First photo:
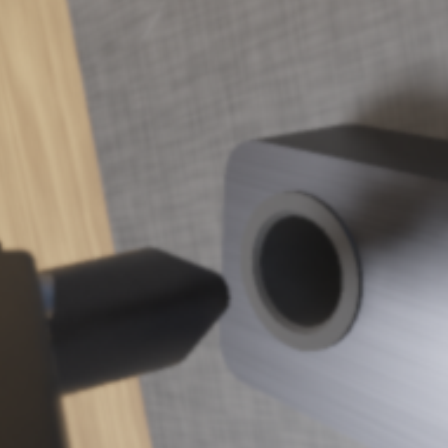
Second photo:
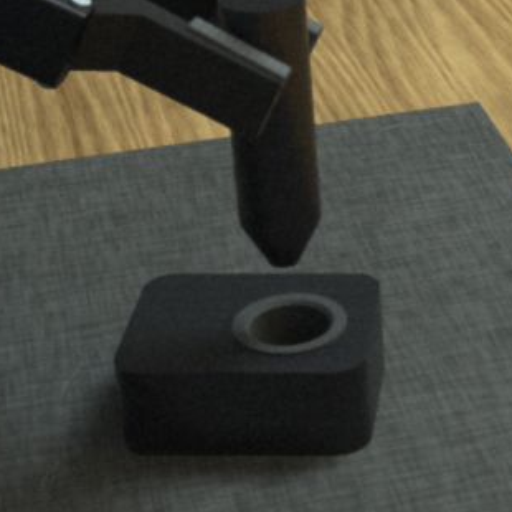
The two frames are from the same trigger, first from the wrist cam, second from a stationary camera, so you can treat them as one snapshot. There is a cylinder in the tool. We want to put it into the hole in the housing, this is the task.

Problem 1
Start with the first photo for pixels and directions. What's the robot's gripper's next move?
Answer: It's lined up and straight, so push it straight in.
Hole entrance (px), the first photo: (295, 272)
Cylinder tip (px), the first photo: (215, 292)
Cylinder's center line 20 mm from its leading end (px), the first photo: (120, 316)
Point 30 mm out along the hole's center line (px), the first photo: (161, 306)
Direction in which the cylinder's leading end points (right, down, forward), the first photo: [0.88, -0.21, 0.43]
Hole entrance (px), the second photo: (289, 322)
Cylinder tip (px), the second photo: (284, 260)
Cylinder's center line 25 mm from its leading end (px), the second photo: (276, 172)
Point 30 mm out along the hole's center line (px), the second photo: (280, 220)
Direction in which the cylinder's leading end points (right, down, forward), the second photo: [-0.01, 0.89, 0.45]
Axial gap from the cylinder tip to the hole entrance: 18.5 mm
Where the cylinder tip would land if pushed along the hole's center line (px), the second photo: (289, 322)
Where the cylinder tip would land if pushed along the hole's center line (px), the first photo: (295, 272)
